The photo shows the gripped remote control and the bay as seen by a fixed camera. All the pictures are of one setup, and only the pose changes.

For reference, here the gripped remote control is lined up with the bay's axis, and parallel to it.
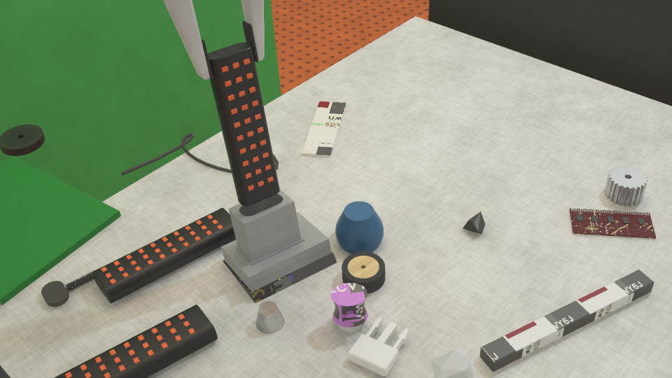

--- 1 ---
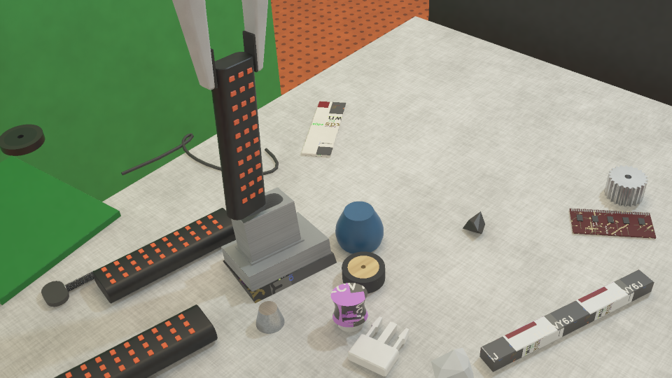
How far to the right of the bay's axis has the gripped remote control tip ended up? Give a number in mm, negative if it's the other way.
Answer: -13
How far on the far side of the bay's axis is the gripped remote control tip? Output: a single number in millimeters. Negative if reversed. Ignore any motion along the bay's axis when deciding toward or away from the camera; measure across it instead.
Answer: -14
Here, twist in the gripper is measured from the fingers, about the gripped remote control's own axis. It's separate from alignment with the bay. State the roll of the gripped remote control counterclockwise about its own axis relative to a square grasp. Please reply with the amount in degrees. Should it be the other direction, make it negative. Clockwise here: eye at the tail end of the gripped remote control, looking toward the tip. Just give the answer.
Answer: 5
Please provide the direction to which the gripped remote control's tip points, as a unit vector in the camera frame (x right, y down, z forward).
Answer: [0.02, 0.85, 0.53]

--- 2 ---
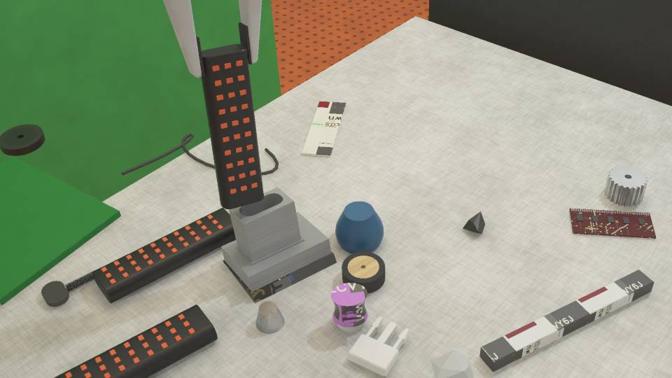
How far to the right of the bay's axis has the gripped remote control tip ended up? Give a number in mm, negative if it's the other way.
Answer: -15
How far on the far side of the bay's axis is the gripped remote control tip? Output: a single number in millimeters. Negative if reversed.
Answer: -6
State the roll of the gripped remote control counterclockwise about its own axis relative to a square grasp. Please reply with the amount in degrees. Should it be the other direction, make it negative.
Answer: -6
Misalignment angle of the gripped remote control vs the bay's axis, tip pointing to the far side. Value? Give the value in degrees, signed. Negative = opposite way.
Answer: -1
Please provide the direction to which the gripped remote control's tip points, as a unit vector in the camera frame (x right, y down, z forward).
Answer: [0.05, 0.86, 0.51]

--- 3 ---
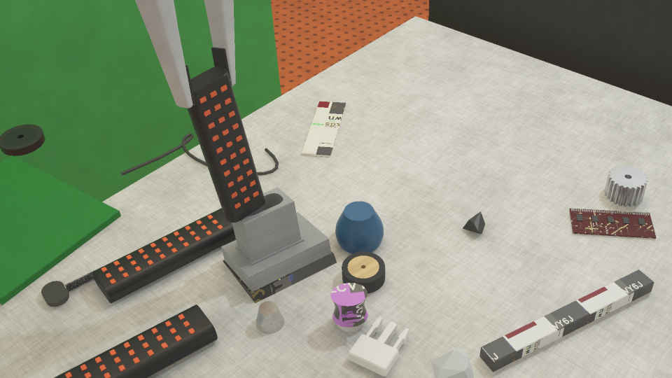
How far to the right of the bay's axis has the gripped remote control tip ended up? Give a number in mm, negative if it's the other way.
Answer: -14
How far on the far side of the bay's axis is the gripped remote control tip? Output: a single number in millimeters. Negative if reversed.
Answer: -6
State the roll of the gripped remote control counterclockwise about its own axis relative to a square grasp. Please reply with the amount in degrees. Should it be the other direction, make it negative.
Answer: -19
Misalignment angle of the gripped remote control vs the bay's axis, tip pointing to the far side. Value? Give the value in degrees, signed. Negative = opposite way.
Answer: 8
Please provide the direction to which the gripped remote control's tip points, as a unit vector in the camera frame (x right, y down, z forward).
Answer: [0.15, 0.73, 0.66]
